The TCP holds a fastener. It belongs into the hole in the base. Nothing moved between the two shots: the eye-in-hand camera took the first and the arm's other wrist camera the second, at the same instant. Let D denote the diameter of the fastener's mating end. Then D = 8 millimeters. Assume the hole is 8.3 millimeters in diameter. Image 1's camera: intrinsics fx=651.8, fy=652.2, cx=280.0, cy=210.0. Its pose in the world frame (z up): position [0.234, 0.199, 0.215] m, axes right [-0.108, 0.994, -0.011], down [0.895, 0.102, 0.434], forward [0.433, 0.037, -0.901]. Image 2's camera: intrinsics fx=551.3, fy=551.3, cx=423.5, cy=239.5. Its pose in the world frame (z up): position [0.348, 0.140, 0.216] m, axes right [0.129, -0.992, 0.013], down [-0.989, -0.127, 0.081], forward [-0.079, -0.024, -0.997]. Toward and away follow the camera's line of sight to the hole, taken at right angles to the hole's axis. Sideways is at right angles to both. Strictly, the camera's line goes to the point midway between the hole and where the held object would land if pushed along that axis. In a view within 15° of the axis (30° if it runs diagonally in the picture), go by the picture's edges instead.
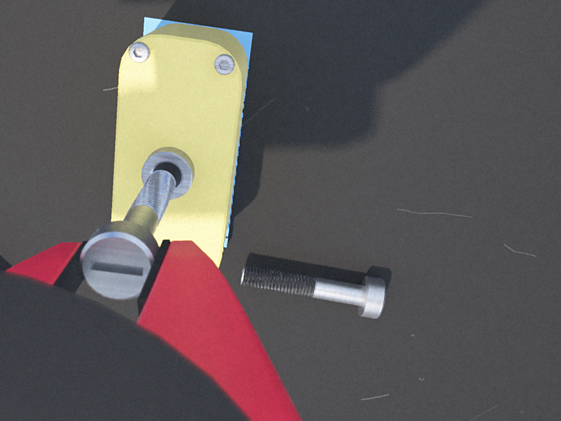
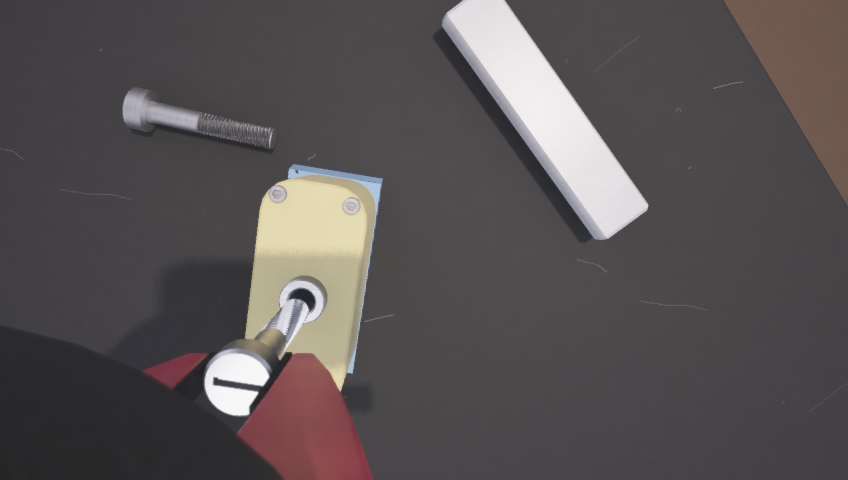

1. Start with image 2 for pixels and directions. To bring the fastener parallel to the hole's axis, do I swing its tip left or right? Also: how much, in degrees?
0°
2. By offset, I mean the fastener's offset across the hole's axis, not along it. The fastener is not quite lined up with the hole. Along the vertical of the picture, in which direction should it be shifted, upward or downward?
Upward
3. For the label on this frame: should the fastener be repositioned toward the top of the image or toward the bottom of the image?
Top
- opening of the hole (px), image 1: (166, 176)
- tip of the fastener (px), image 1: (161, 183)
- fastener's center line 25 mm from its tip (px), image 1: (144, 216)
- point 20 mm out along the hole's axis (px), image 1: (154, 200)
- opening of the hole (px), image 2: (301, 302)
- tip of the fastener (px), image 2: (296, 310)
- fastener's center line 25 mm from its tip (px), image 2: (274, 338)
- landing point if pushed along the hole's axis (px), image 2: (301, 303)
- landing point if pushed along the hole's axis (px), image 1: (166, 174)
